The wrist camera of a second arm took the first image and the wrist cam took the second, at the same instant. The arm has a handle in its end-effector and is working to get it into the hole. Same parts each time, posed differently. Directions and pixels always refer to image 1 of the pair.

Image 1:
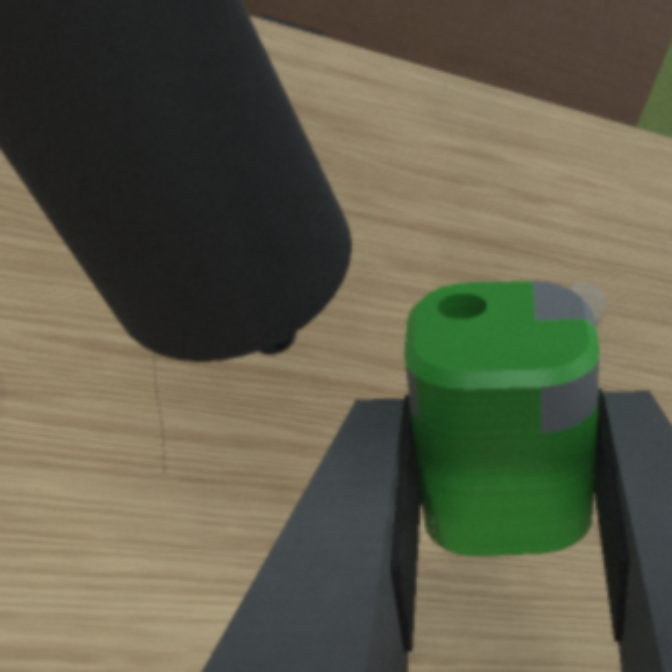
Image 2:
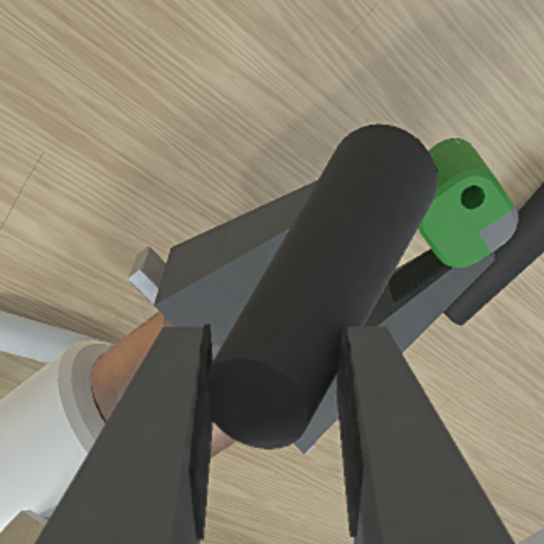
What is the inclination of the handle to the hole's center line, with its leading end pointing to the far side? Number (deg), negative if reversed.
17

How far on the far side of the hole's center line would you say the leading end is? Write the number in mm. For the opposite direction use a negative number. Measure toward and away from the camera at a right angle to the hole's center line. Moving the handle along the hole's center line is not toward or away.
-7.5

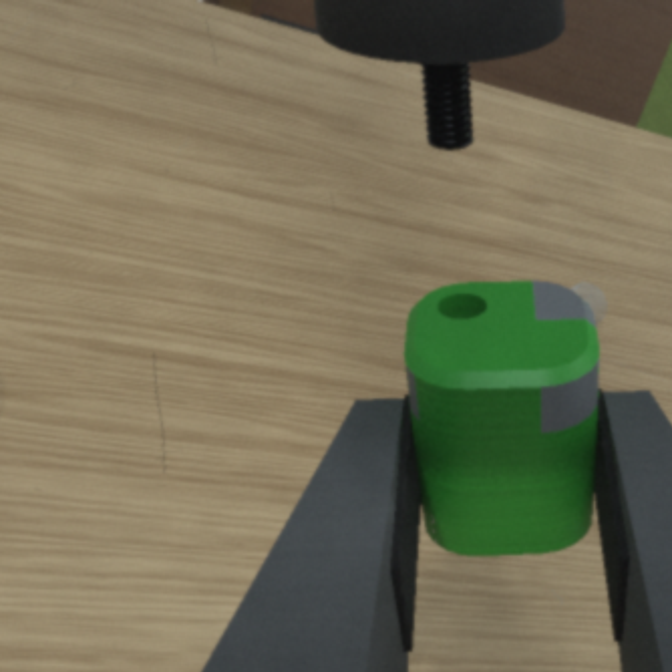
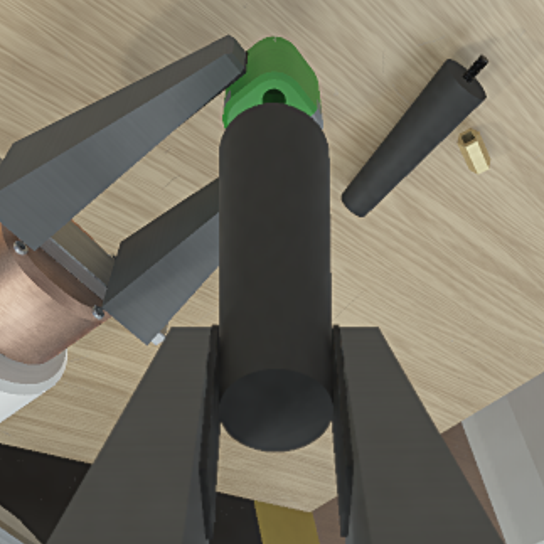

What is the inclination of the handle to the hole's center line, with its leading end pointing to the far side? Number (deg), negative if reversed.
0

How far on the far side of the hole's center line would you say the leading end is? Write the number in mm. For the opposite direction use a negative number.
0.0

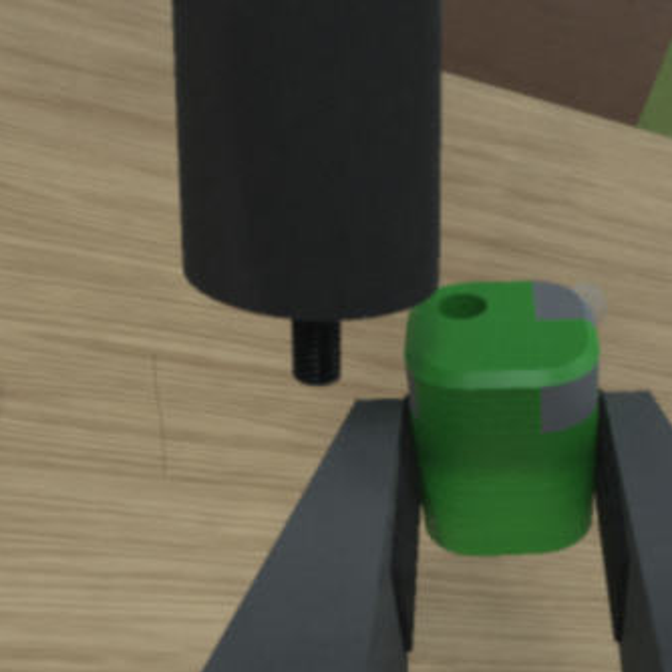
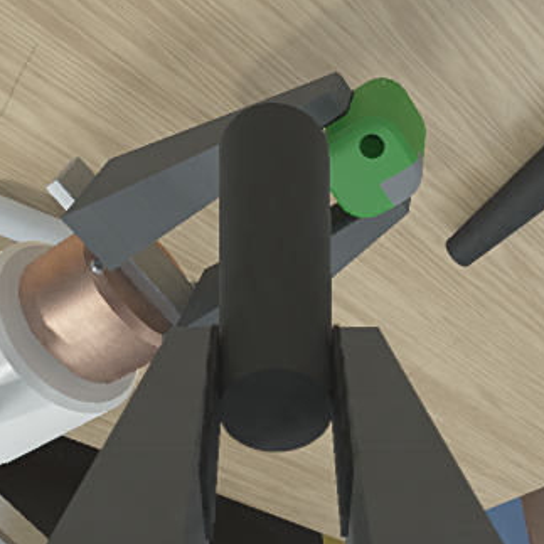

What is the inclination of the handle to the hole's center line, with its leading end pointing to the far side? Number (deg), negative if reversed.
-6

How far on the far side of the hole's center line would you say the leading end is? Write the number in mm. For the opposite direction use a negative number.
-17.6
